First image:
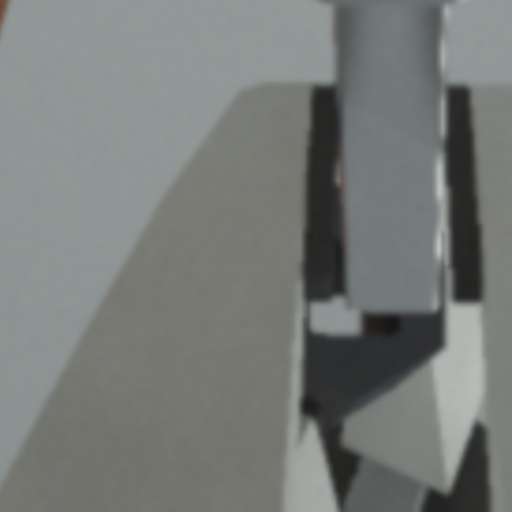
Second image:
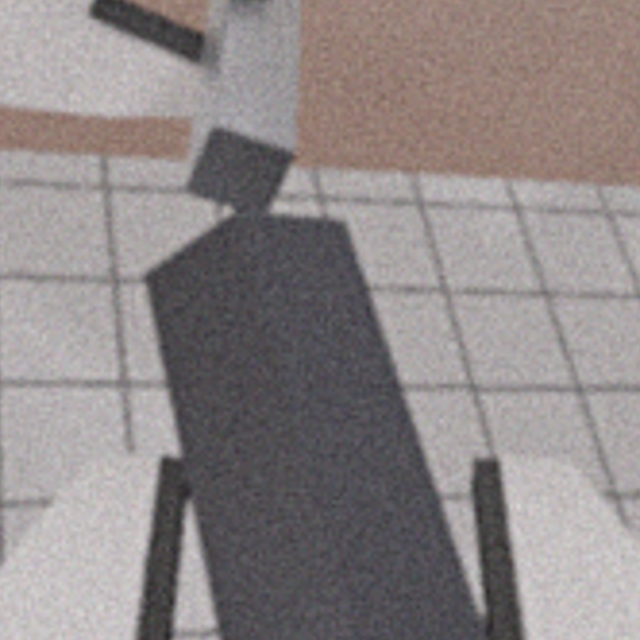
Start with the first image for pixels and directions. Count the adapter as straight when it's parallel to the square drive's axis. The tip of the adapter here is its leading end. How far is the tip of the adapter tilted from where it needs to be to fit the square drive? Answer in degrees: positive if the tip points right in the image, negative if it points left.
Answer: +6°
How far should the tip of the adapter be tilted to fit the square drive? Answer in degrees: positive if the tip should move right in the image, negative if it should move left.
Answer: -6°
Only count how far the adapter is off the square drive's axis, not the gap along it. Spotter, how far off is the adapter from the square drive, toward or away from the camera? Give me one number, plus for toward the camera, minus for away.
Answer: -3.5 mm
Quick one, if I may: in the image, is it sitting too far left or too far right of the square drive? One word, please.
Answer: left
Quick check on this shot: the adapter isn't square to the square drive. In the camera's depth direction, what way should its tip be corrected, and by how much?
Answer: Away from the camera, 19°
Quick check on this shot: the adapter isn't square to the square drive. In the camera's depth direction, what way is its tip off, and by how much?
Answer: Toward the camera, 19°
